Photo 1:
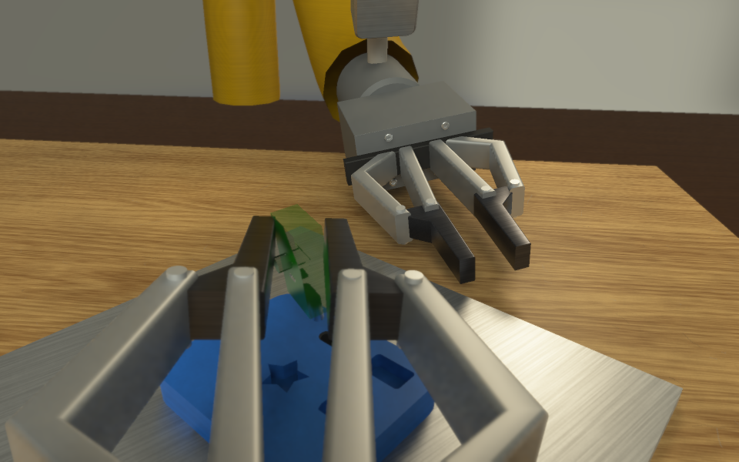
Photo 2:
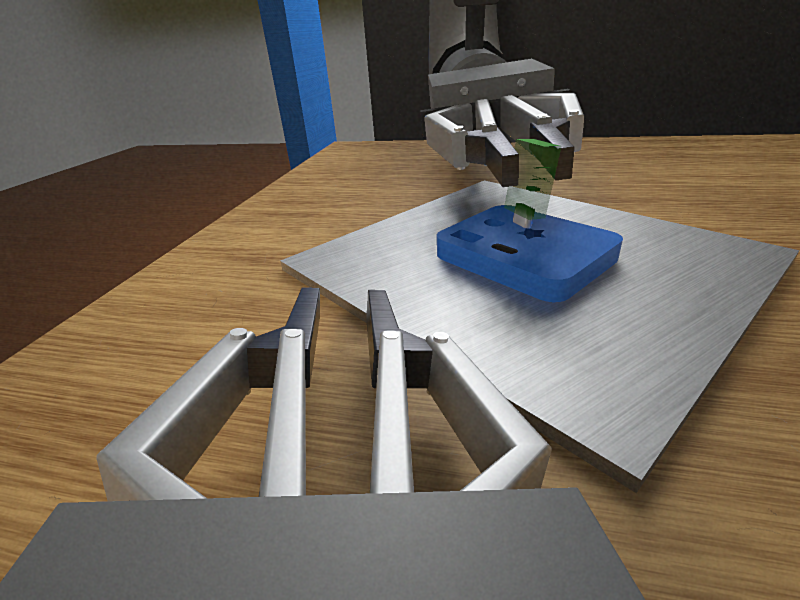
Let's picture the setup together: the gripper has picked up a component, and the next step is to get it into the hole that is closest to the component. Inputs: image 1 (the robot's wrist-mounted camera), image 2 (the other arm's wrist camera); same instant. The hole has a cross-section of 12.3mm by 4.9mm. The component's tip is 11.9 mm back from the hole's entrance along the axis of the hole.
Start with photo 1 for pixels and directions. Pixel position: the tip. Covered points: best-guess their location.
(313, 312)

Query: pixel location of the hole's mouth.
(335, 340)

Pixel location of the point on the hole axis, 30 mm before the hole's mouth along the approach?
(333, 264)

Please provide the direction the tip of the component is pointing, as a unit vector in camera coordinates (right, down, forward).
[0.10, 0.86, 0.51]

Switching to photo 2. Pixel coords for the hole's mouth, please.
(504, 248)

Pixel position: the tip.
(521, 224)

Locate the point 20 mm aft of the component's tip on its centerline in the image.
(530, 180)

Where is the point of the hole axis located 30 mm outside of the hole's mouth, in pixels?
(508, 185)

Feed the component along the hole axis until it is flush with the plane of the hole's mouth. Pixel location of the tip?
(519, 248)

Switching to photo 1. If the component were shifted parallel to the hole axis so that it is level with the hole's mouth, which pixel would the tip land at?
(314, 341)

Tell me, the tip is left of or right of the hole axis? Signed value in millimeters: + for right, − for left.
-7.0

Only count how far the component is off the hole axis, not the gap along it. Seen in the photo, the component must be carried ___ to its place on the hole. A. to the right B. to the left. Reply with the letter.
A

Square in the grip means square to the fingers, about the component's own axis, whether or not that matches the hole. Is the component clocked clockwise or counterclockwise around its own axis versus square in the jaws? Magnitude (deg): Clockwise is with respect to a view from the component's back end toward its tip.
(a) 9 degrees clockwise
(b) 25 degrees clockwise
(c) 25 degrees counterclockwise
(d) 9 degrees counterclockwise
c

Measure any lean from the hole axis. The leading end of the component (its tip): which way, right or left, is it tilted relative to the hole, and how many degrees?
Right, 7°

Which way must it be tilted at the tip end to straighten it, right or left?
left

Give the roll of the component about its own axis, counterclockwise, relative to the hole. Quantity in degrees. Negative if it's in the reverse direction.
-19

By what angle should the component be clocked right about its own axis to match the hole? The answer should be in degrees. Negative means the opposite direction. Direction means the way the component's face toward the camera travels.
19

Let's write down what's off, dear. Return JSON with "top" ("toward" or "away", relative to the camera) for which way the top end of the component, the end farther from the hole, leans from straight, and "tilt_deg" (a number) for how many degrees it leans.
{"top": "toward", "tilt_deg": 4}

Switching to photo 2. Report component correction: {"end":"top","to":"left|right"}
{"end":"top","to":"left"}
